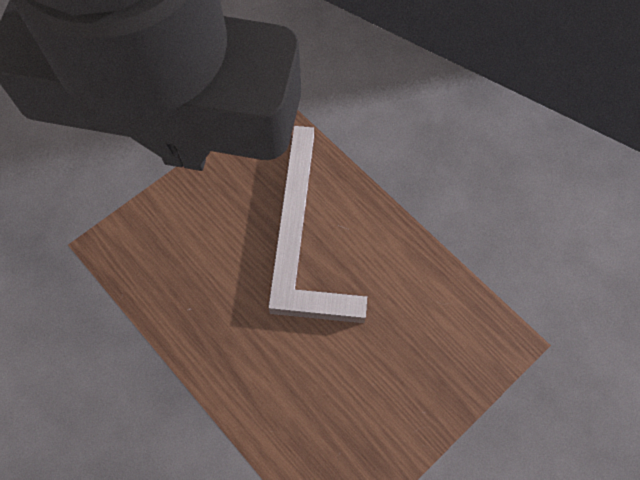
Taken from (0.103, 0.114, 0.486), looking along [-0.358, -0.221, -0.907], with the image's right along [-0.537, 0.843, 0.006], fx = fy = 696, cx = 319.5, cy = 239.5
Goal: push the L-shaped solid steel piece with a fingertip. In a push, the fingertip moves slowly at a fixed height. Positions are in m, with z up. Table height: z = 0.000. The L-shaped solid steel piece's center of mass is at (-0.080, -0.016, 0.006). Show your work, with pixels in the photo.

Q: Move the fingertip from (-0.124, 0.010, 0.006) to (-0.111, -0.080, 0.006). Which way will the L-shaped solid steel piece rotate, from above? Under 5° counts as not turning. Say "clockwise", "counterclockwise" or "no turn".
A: Center of mass: (301, 238)
Path: (360, 210) to (255, 169)
Looking along the push, its line passes 0.040 m right of the center of mass.
Pushing on the right turns it counterclockwise.
Answer: counterclockwise
